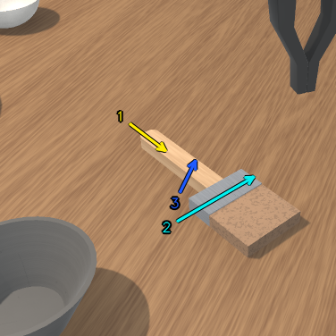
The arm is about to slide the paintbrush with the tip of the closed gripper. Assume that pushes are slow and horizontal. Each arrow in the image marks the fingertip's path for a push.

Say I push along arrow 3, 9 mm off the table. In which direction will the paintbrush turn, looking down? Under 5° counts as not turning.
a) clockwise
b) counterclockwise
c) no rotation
a
